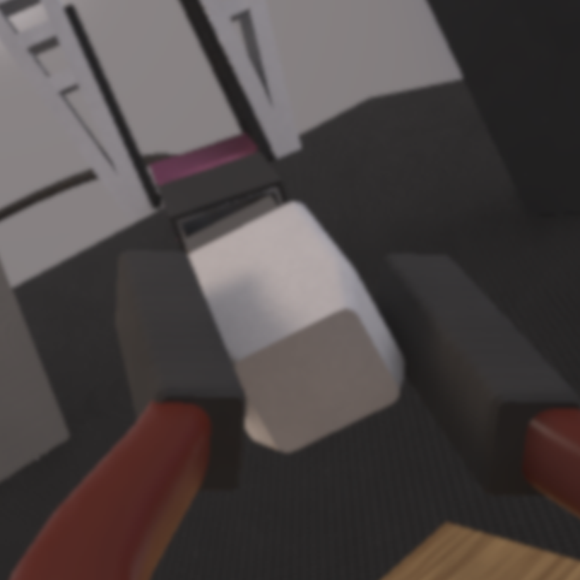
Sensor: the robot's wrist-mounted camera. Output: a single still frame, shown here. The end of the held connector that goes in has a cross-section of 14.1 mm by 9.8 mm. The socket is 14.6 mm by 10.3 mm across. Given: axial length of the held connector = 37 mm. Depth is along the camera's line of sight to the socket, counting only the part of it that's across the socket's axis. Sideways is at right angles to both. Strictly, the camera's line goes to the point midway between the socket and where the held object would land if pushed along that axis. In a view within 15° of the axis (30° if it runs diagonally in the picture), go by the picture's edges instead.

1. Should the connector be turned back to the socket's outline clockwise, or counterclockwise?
clockwise

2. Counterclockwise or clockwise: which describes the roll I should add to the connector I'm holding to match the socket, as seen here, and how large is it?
Clockwise, 9°.

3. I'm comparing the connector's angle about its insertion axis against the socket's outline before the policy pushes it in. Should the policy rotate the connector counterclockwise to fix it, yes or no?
No.

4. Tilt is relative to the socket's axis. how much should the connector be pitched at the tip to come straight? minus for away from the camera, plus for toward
+3°
